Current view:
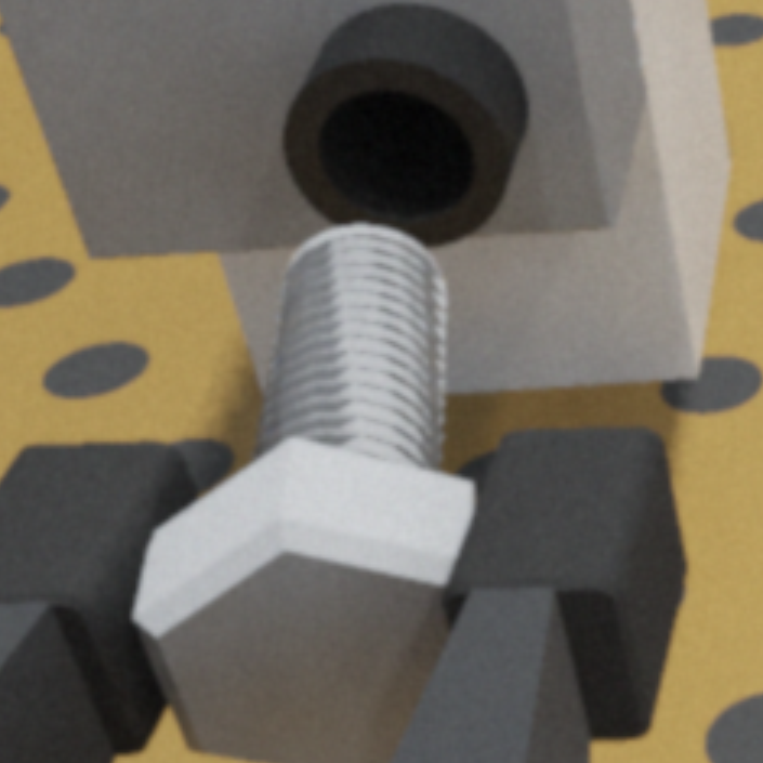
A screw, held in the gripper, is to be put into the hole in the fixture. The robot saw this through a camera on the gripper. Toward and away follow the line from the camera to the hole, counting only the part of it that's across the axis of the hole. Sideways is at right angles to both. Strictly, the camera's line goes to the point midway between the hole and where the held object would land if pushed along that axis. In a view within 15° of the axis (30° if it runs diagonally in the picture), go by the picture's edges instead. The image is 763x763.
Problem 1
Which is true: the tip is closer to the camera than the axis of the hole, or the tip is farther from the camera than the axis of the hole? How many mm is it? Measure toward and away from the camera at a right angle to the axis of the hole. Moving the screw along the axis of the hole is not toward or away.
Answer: Farther, 2 mm
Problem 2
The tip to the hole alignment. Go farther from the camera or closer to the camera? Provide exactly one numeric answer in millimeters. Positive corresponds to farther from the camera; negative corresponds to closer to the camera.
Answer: -2
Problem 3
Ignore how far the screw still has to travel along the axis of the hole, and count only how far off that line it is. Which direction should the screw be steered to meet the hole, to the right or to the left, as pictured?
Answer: It should be steered to the left.
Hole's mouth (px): [397, 157]
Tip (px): [365, 289]
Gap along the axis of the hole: 15 mm
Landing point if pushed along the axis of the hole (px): [406, 188]
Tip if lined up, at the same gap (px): [354, 257]
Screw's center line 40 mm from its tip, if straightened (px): [217, 653]
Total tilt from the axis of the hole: 9°
